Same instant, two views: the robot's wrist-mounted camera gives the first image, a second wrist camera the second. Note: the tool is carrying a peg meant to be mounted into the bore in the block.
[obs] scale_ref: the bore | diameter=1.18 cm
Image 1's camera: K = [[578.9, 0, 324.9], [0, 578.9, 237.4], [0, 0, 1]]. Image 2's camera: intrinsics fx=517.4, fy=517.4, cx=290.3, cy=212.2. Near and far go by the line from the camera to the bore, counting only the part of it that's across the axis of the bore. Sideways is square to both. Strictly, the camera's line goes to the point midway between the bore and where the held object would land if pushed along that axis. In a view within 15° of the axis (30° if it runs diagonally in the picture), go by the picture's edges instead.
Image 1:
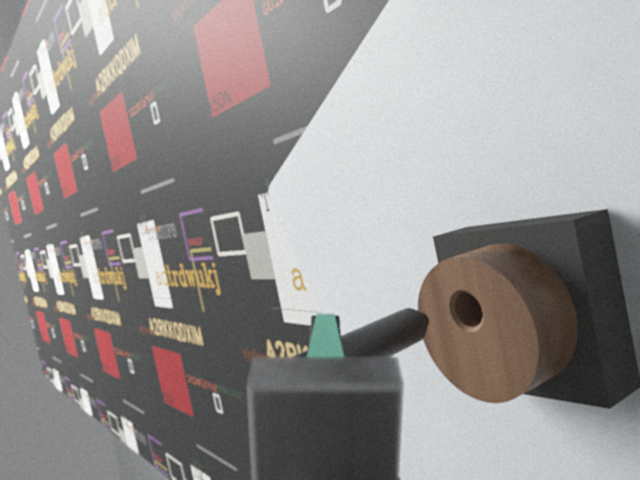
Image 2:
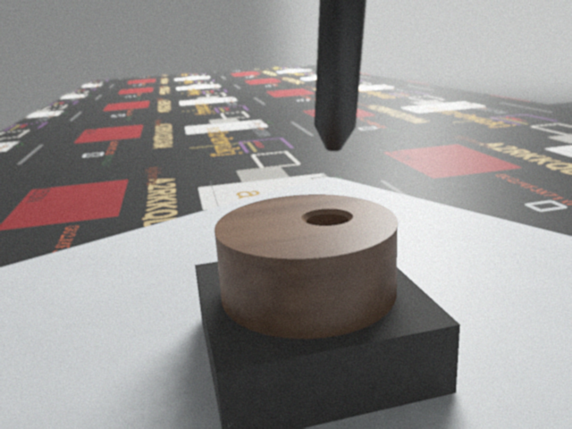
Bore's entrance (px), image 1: (465, 311)
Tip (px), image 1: (423, 319)
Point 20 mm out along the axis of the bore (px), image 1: (422, 328)
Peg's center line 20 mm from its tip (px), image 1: (384, 337)
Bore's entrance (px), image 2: (327, 216)
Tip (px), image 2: (333, 148)
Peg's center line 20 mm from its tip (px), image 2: (338, 72)
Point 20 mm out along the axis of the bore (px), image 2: (324, 144)
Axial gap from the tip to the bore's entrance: 18.7 mm
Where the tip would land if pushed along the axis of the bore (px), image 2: (335, 215)
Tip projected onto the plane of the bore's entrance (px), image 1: (463, 303)
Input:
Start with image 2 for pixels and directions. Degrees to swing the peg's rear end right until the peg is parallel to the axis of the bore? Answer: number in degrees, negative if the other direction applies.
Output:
-5
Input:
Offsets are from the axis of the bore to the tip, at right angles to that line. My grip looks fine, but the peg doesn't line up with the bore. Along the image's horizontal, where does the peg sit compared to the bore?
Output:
To the right of it.
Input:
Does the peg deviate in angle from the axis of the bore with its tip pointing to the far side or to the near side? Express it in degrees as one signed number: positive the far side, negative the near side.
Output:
11
